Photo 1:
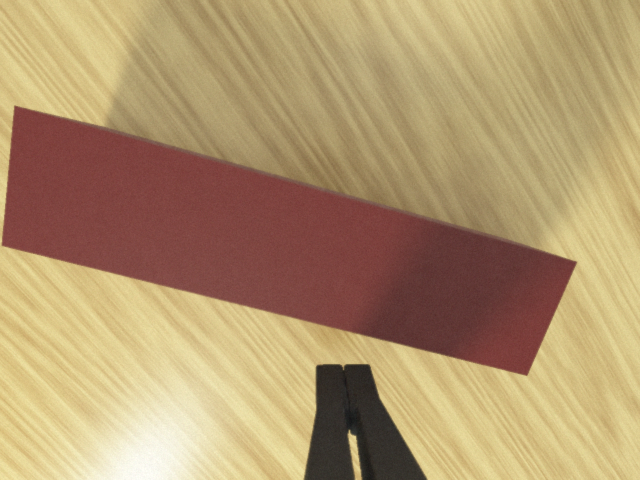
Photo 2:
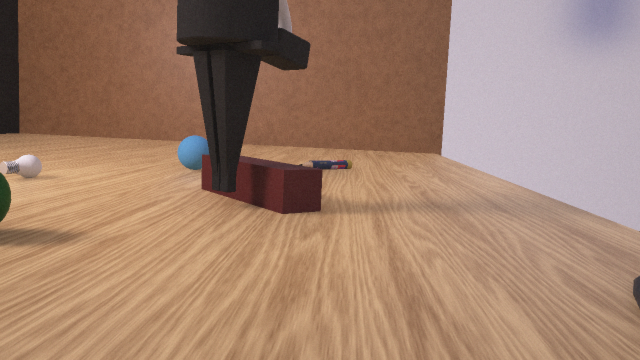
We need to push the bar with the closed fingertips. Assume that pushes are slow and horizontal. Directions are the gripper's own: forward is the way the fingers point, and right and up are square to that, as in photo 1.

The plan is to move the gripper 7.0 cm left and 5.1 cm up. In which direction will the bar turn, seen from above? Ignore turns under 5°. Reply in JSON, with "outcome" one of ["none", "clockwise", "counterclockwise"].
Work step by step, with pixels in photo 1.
The push goes from (342, 375) to (119, 227).
In photo 1, it goes mostly left.
The center of mass is at (298, 241).
The push's line passes below the center of mass.
Pushing left, below the center of mass, turns it clockwise.
Answer: {"outcome": "clockwise"}

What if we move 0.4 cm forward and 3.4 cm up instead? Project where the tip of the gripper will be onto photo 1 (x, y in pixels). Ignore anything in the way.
(343, 276)

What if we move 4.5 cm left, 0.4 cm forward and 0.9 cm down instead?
(215, 390)
